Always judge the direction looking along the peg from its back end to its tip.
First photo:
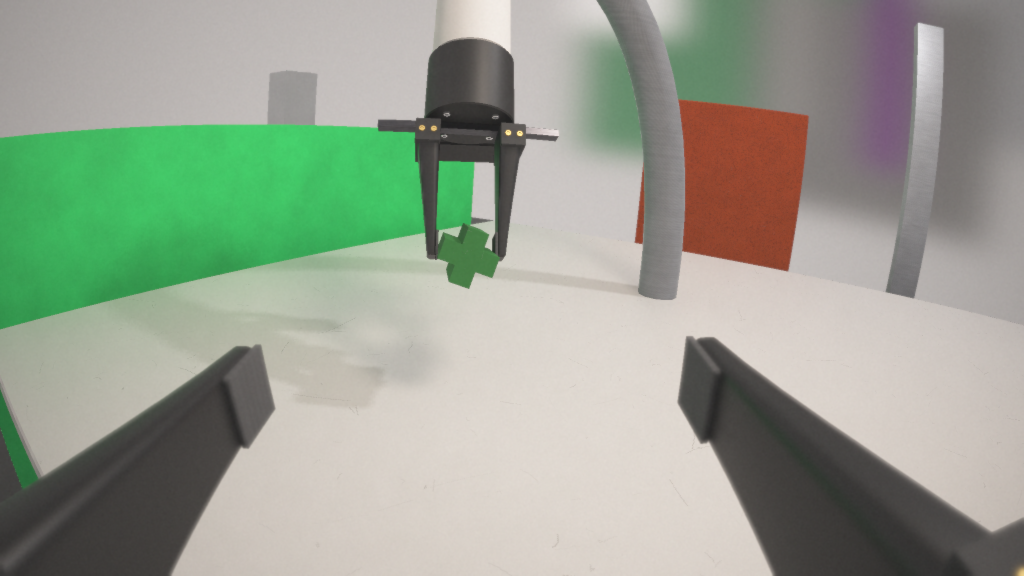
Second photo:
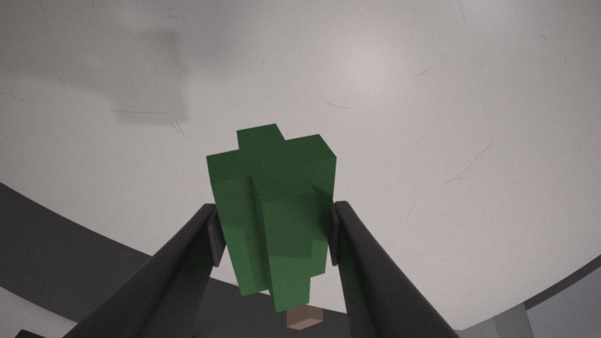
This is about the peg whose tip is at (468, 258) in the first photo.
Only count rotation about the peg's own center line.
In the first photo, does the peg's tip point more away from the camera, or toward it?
Toward
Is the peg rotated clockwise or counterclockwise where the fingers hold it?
Counterclockwise
